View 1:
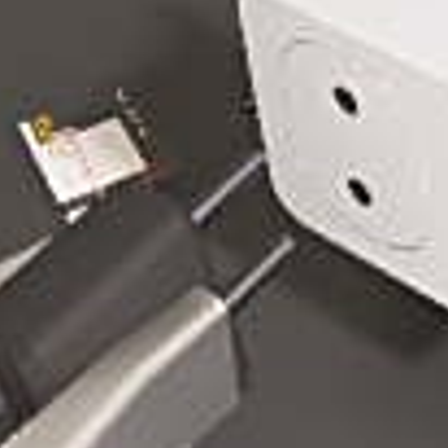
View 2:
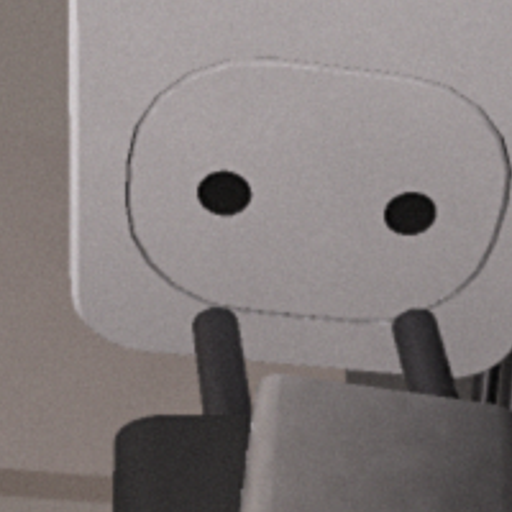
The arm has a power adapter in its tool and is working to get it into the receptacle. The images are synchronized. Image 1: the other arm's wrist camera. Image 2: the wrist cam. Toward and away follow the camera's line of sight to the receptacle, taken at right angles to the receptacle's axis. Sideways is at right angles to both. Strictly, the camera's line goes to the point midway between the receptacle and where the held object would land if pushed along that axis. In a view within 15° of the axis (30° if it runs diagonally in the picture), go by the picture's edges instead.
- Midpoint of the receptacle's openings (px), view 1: [353, 147]
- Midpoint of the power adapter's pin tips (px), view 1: [275, 199]
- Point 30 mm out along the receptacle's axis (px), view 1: [215, 257]
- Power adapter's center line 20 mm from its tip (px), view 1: [183, 287]
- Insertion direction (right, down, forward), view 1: [0.67, -0.48, 0.57]
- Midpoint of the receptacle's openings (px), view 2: [318, 204]
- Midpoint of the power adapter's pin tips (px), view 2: [315, 321]
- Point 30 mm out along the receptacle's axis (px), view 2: [327, 419]
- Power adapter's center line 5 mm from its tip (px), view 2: [323, 358]
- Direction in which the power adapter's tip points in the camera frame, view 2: [-0.16, -0.79, 0.59]
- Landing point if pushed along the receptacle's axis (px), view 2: [311, 212]
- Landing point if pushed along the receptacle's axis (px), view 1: [347, 142]
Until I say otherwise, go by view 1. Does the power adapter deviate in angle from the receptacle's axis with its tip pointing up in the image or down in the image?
Up
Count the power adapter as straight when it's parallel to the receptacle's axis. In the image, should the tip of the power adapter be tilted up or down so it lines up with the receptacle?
down
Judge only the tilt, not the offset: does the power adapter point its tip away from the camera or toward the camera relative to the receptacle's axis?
Toward
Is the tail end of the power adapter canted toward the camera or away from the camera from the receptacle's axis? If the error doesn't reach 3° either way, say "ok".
Away
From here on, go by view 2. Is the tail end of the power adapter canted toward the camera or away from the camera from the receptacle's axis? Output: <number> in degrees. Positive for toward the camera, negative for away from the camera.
-1
